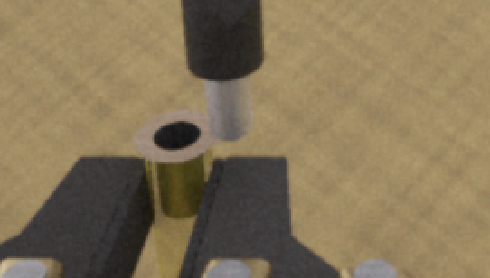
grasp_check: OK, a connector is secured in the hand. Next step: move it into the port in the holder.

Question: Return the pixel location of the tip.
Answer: (231, 132)

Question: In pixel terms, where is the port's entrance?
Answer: (177, 135)

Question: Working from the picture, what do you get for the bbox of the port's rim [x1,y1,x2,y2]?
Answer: [153, 121, 200, 150]

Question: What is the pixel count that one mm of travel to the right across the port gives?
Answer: 8.0

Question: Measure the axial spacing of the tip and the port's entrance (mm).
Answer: 0.1 mm

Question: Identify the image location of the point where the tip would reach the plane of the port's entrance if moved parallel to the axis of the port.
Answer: (231, 133)
